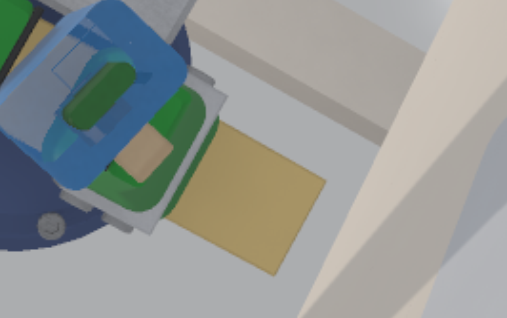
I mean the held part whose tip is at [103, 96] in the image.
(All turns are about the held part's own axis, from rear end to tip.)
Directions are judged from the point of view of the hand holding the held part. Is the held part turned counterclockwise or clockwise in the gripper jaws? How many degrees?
Counterclockwise, 13.6 degrees

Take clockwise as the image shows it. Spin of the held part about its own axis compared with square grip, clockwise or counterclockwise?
Clockwise
